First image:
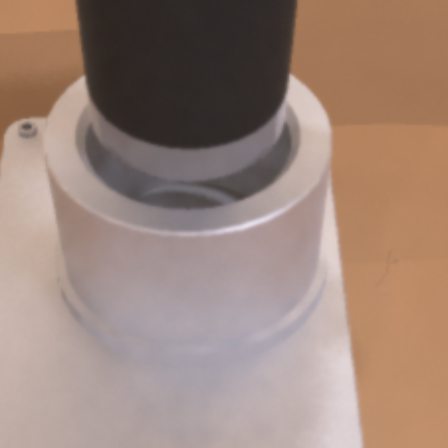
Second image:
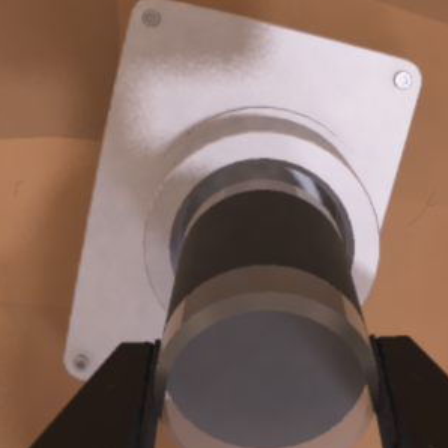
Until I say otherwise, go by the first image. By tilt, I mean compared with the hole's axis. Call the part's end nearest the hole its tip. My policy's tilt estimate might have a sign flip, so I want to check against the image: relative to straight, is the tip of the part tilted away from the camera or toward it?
The tip is tilted away from the camera.

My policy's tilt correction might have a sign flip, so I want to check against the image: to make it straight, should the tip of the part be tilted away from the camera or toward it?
The tip should be tilted toward the camera.

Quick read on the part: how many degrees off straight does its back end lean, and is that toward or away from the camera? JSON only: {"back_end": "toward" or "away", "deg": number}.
{"back_end": "toward", "deg": 5.6}
